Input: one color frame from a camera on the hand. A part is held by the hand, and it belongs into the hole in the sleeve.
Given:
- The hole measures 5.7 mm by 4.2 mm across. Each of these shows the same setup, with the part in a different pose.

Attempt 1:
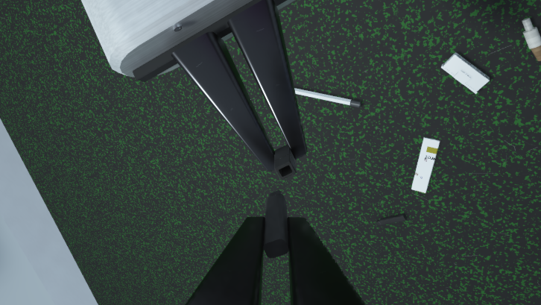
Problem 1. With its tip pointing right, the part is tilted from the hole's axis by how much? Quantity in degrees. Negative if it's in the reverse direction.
0

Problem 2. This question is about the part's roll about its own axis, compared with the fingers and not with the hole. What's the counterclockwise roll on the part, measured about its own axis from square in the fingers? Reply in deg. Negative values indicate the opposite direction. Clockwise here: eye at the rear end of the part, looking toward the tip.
23

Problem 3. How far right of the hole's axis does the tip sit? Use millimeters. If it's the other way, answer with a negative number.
-5

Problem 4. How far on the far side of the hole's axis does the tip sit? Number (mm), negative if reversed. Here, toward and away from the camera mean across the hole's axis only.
7

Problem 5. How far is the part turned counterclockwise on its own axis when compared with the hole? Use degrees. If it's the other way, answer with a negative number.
-5

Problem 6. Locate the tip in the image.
(276, 193)

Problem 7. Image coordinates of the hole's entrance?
(285, 171)

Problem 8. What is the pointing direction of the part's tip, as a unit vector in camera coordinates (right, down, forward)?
[0.03, -0.34, 0.94]

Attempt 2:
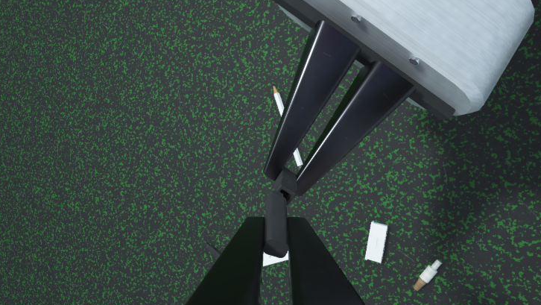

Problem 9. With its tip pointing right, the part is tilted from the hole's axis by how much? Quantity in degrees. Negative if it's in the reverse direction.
-3

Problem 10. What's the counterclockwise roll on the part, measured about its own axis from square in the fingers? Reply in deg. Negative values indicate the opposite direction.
-19

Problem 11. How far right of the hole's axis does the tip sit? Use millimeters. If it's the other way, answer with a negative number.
-4

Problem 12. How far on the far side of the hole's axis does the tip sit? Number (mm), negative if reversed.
-1

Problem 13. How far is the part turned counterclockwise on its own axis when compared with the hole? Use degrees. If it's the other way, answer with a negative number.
15

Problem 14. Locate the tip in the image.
(276, 193)

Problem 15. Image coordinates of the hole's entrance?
(284, 195)

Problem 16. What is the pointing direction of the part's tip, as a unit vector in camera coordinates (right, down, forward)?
[0.03, -0.34, 0.94]

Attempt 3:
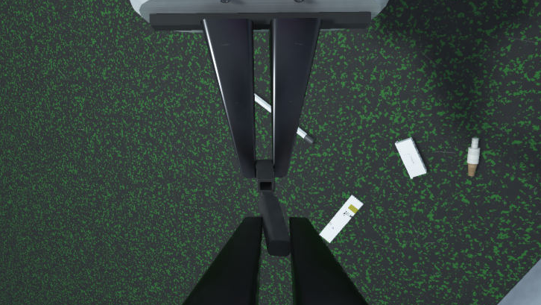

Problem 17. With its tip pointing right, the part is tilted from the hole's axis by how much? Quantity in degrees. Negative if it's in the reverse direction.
-4

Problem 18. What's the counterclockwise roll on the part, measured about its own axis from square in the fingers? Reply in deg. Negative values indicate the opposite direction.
-12

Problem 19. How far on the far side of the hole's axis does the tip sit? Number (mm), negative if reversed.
2

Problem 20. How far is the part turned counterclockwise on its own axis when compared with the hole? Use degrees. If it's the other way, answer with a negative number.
-12

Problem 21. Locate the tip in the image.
(266, 193)

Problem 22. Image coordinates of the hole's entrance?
(266, 186)

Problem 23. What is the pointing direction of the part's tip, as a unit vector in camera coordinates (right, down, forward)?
[-0.11, -0.33, 0.94]

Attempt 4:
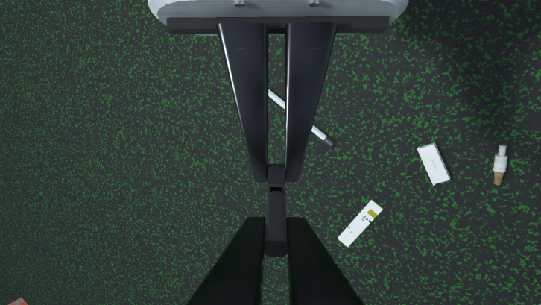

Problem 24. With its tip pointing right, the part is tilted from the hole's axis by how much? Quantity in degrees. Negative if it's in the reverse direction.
0

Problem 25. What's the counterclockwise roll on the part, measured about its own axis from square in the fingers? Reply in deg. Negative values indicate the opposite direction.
0

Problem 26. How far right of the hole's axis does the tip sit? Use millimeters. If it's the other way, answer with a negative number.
0

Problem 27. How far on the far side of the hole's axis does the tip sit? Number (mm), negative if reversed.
0

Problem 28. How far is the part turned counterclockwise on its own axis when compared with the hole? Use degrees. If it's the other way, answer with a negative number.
0

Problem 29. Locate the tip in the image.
(276, 193)

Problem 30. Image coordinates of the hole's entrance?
(276, 191)

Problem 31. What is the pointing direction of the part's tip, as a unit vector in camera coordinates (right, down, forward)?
[0.03, -0.34, 0.94]

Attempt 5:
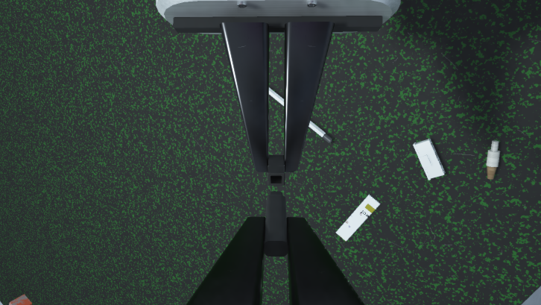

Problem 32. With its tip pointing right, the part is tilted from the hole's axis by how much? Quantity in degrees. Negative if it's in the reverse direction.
0

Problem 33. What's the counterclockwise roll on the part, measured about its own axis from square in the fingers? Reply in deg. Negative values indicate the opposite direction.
0

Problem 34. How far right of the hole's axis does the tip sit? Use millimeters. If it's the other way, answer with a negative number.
0

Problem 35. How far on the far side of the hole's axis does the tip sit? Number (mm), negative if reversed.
0

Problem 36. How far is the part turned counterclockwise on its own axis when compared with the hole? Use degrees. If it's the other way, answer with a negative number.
0

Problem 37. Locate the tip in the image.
(276, 193)

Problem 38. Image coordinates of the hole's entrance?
(276, 179)

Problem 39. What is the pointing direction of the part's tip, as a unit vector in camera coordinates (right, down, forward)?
[0.03, -0.34, 0.94]

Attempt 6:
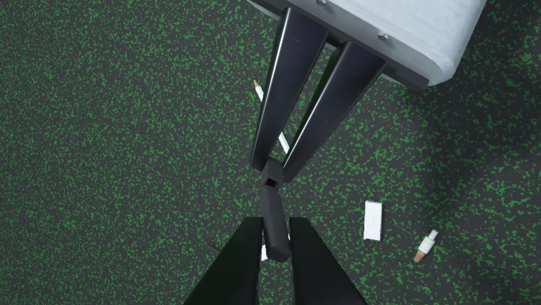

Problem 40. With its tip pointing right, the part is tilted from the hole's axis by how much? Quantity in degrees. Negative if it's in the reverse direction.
-6

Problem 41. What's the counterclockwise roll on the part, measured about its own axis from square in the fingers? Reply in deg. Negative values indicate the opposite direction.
-28

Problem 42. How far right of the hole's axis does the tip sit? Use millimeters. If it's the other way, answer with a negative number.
-2

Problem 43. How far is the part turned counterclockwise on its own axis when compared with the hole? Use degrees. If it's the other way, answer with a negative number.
0

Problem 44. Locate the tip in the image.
(268, 187)

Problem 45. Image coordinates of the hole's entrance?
(272, 184)

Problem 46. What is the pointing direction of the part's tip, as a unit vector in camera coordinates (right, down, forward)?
[-0.08, -0.46, 0.89]
